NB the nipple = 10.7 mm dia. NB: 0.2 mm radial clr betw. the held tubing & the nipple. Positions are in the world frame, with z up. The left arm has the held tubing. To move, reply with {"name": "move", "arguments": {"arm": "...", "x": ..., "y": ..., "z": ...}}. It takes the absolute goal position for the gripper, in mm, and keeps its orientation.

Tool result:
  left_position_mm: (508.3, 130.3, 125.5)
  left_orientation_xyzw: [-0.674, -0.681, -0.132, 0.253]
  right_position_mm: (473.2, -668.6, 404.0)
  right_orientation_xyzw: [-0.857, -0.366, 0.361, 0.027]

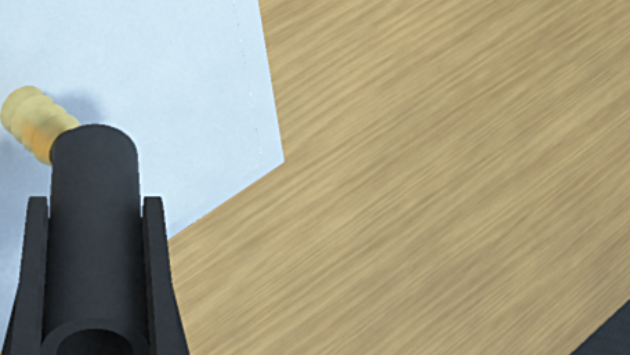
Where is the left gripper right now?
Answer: (508.3, 130.3, 125.5)
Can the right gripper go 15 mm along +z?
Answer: {"name": "move", "arguments": {"arm": "right", "x": 473.2, "y": -668.6, "z": 419.0}}
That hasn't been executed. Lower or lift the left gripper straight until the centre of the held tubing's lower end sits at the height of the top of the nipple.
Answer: {"name": "move", "arguments": {"arm": "left", "x": 508.3, "y": 130.3, "z": 121.2}}
